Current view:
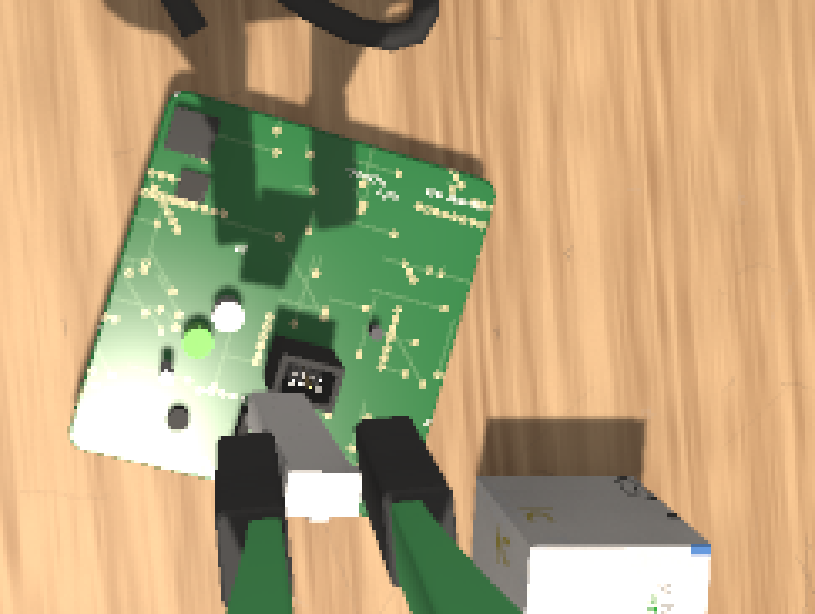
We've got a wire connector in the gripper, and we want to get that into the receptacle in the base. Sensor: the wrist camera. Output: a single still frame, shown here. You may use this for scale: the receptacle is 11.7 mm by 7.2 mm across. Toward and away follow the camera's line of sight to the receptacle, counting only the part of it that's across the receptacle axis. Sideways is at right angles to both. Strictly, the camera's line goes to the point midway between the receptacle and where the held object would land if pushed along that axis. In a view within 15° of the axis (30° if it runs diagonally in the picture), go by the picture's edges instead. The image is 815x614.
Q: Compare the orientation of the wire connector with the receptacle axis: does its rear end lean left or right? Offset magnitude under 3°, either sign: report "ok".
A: right
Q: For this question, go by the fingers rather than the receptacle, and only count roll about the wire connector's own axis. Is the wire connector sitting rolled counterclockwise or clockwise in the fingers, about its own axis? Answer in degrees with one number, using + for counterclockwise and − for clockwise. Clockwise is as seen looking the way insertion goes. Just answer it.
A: -14
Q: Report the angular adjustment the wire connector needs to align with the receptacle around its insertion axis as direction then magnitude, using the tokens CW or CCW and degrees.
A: CW 9
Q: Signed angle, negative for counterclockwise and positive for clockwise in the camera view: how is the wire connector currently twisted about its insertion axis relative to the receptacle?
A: -9°
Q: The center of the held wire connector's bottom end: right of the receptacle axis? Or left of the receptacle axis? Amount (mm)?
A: 8 mm left
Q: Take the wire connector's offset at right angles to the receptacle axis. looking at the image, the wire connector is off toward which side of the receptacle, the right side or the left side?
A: the left side
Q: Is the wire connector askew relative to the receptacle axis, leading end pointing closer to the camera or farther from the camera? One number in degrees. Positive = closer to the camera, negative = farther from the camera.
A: 5
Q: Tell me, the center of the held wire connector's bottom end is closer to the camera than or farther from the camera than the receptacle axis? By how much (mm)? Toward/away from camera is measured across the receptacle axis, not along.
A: 8 mm closer
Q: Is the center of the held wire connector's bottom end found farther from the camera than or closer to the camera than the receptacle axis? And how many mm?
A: 8 mm closer
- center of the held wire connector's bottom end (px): [275, 407]
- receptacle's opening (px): [308, 384]
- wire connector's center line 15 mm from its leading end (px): [297, 447]
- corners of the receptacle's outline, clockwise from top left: [287, 361], [337, 374], [328, 406], [278, 393]
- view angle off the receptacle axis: 24°
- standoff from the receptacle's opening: 20 mm
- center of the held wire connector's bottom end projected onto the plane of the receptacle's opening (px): [261, 368]
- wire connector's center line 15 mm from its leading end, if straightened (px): [287, 444]
